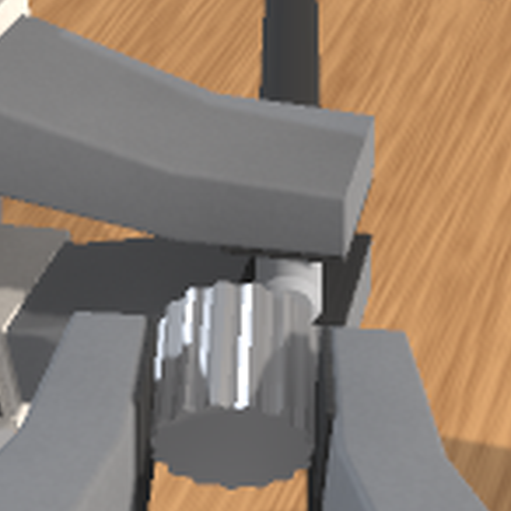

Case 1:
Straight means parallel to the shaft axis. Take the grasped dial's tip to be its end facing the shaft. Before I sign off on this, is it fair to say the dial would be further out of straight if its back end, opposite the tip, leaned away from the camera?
Yes

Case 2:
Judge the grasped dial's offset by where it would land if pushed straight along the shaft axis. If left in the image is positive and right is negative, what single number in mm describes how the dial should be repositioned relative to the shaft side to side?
-5.8 mm

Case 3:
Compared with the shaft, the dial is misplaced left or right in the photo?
Left

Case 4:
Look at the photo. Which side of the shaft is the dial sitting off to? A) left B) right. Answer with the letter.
A
